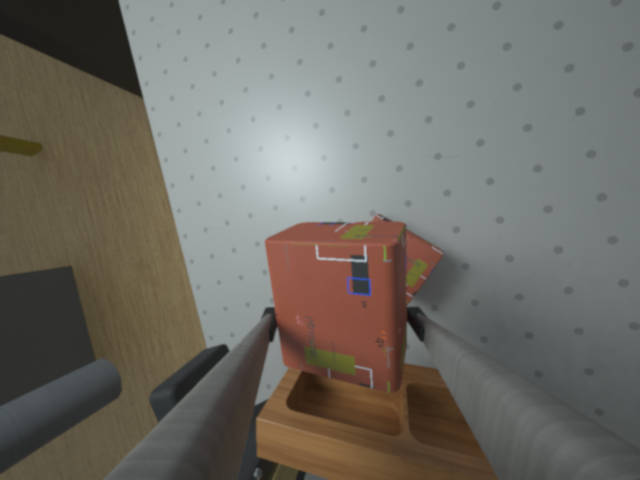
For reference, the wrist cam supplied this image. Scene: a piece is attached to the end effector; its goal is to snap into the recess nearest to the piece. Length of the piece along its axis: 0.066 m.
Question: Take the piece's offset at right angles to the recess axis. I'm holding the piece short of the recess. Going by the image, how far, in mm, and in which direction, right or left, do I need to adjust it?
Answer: 1.0 mm, right
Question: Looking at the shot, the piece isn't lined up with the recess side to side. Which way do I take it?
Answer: Right
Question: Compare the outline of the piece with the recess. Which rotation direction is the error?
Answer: Clockwise
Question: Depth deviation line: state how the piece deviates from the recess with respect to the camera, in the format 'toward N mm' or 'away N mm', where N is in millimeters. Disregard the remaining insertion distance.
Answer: toward 7.3 mm
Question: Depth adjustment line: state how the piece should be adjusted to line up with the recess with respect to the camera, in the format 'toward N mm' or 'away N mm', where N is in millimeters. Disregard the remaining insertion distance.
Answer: away 7.3 mm
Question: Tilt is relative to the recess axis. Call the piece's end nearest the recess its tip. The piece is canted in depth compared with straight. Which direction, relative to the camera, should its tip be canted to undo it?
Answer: Toward the camera
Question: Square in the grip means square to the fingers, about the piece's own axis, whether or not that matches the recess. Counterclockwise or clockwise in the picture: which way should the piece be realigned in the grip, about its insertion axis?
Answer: counterclockwise
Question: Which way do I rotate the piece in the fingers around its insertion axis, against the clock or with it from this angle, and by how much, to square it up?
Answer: Against the clock, 24°
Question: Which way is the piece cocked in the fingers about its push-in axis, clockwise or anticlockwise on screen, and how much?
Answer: clockwise, 24°
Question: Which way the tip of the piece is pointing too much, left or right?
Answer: It points too much to the right.
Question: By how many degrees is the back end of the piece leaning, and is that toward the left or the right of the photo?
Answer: 6°, toward the left.
